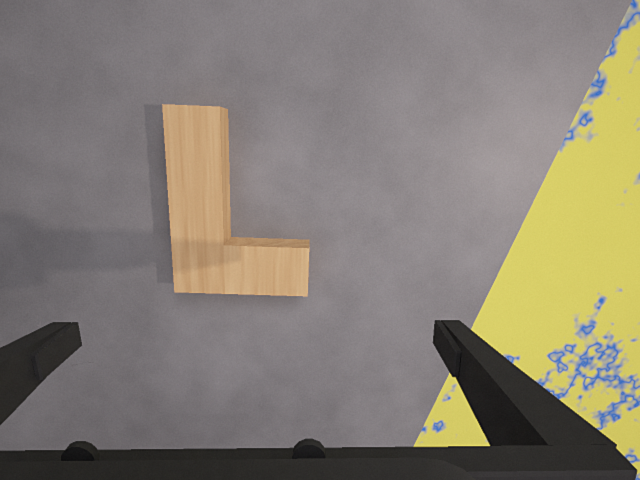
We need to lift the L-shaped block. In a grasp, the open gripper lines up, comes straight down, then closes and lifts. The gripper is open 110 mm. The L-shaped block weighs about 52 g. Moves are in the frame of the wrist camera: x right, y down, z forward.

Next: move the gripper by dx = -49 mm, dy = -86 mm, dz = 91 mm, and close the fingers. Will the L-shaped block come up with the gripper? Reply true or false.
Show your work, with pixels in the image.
Open fingertips: (95, 137) and (295, 137)
Their height above the table: 9 mm
Way in: clear.
The fingers overlap it by 11 mm from their tips.
Width at the pads: 29 mm
Once gripped, the pads press on it head-on.
Weight: about 52 g
Center of mass: (222, 223), 50 mm horizontally from the middle of where it's gripped
The pads can hold that.
Answer: true
